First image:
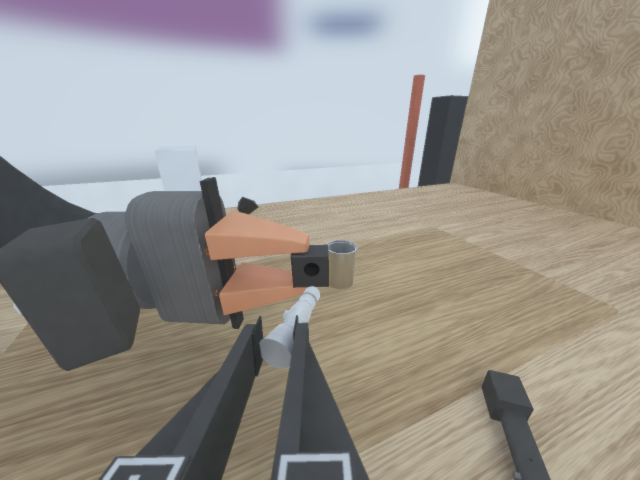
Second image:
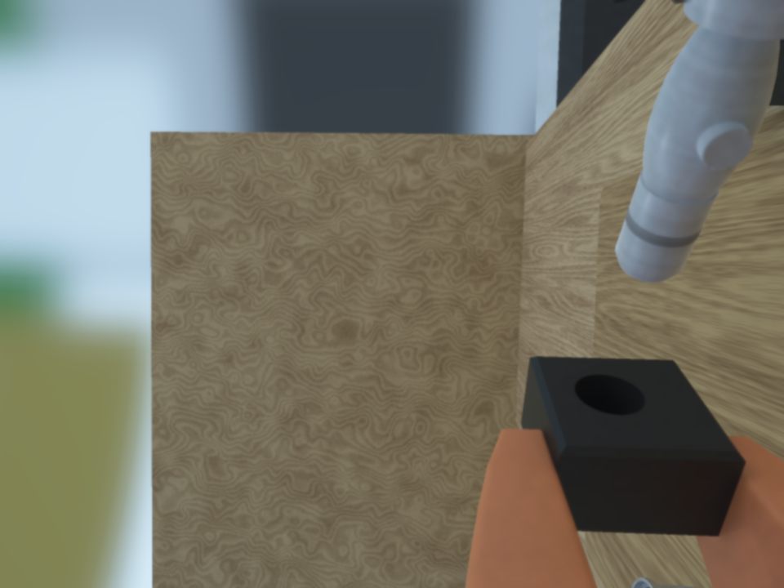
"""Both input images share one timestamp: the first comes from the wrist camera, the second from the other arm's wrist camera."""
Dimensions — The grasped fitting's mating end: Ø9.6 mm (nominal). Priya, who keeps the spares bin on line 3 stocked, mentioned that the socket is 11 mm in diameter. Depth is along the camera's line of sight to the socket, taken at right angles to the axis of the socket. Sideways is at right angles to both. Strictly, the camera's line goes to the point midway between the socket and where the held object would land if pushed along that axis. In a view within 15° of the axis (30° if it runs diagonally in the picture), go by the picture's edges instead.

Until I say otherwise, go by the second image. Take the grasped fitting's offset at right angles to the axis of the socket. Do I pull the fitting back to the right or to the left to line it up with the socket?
left
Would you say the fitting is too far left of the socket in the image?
No
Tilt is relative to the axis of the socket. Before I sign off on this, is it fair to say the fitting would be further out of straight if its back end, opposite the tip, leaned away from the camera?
No
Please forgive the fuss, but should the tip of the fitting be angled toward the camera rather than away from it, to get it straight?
Yes
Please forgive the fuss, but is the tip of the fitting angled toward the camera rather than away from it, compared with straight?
No
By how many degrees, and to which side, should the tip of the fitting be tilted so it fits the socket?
7° to the right
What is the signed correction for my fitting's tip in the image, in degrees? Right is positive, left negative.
7°
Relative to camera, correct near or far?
Near
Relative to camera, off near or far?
Far
